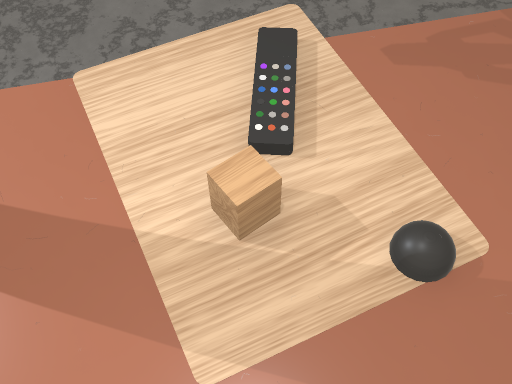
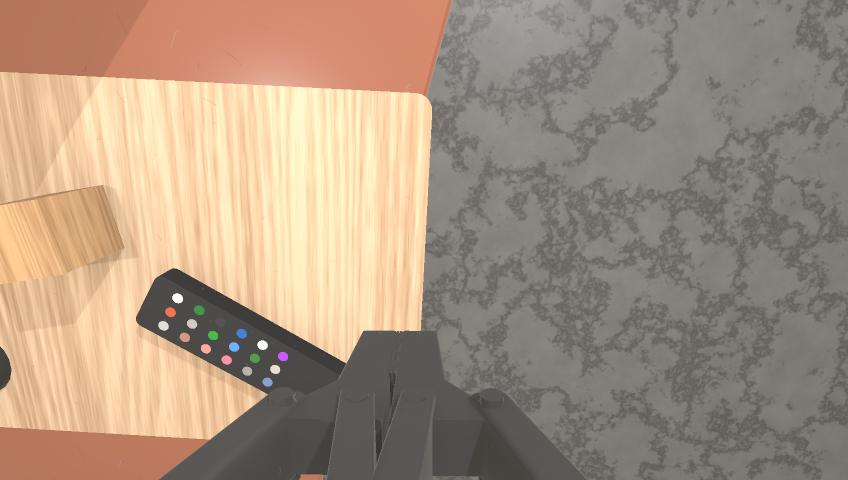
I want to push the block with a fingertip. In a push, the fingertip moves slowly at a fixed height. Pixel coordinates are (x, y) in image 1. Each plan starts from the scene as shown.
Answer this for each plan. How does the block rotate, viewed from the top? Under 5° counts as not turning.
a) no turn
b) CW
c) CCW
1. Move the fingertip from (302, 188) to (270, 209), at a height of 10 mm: b
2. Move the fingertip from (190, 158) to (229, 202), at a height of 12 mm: c
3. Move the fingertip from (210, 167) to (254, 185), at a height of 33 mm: b
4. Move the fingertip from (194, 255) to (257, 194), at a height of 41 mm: c
